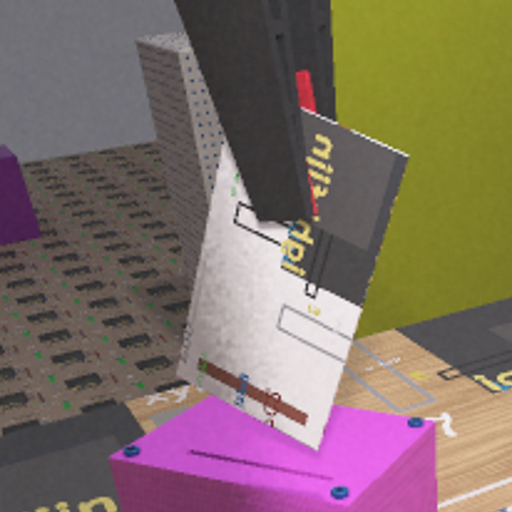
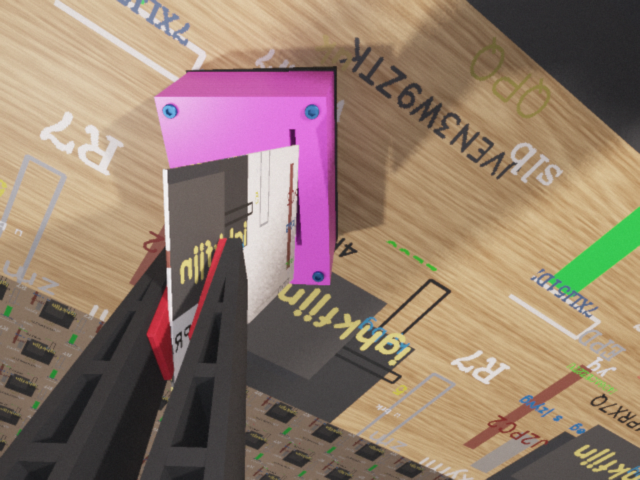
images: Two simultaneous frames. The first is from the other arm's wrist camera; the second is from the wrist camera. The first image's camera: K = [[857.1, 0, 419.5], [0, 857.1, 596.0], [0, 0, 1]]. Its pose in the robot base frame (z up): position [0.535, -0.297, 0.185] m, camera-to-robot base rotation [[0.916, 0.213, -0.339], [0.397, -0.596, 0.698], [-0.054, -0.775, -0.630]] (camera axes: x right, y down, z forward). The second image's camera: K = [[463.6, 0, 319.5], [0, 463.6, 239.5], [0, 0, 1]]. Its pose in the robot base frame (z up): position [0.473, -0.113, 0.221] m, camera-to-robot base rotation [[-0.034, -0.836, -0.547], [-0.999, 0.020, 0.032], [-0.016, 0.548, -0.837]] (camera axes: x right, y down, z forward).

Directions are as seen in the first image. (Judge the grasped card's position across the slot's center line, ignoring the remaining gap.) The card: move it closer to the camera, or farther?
Farther

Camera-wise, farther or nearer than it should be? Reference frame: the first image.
Nearer

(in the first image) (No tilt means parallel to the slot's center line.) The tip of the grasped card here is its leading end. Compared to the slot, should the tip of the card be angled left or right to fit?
Right.
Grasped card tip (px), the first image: (245, 412)
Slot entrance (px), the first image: (258, 464)
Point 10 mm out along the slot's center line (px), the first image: (254, 436)
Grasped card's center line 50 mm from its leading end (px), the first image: (286, 253)
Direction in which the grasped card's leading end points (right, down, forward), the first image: [-0.33, 0.80, 0.51]
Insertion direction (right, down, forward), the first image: [0.02, 0.82, 0.57]
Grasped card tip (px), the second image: (295, 214)
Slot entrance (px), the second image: (295, 191)
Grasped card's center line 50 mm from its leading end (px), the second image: (239, 248)
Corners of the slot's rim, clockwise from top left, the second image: (288, 128), (295, 129), (302, 245), (296, 245)
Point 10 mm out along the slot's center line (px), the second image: (292, 202)
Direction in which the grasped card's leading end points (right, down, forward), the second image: [0.28, -0.25, 0.93]
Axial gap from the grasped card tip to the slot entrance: 19.1 mm
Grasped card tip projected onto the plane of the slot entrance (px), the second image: (301, 192)
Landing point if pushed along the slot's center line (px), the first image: (253, 467)

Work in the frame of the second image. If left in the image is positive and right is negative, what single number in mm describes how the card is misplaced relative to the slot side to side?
-2.4 mm

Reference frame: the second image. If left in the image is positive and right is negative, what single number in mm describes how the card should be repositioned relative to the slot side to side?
+2.4 mm
